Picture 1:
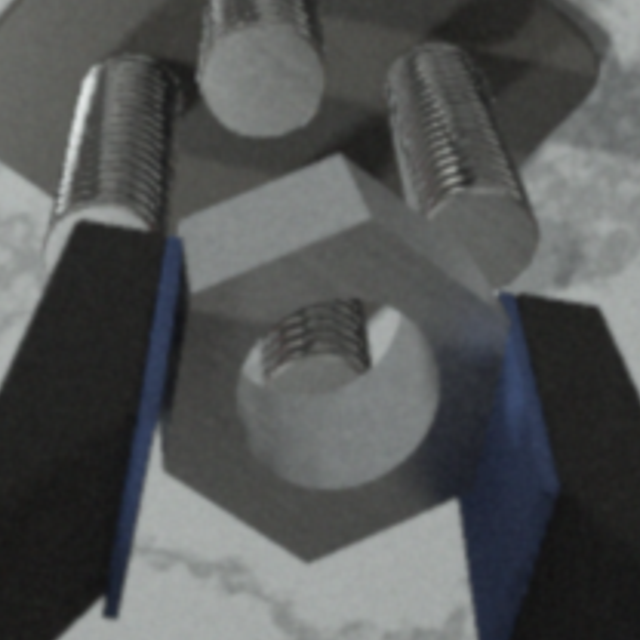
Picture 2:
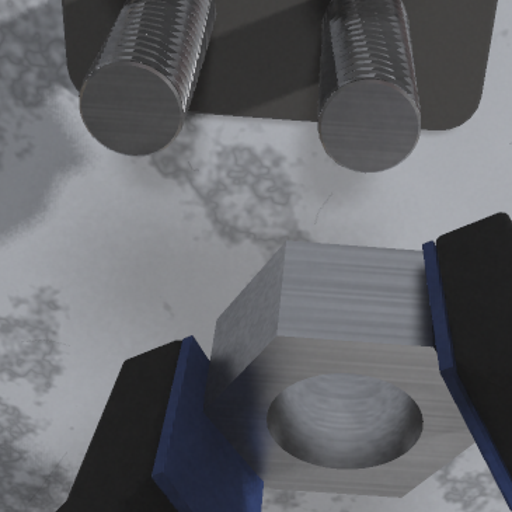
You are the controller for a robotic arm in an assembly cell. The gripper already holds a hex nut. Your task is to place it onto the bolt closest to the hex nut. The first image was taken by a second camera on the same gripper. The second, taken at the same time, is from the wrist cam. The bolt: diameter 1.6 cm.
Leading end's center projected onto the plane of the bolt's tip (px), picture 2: [348, 142]
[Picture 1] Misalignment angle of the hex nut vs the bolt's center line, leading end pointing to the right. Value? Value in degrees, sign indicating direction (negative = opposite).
-7
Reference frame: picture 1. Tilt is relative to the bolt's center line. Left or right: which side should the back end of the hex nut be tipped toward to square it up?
Left
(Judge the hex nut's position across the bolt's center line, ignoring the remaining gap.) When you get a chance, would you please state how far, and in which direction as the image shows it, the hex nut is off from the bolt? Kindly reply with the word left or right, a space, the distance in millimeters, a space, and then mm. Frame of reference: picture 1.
right 4.0 mm
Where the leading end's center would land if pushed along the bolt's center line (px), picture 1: [296, 81]
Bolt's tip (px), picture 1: [263, 82]
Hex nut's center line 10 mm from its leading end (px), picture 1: [330, 370]
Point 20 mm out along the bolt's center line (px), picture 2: [372, 195]
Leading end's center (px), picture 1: [310, 311]
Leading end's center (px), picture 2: [348, 327]
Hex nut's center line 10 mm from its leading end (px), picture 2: [345, 396]
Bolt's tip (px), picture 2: [369, 128]
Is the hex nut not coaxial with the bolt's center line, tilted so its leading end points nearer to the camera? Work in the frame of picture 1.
No
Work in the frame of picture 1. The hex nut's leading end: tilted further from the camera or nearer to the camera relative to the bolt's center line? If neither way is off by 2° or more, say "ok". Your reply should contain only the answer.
Further
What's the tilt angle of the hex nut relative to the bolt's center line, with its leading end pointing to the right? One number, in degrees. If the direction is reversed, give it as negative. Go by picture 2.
2
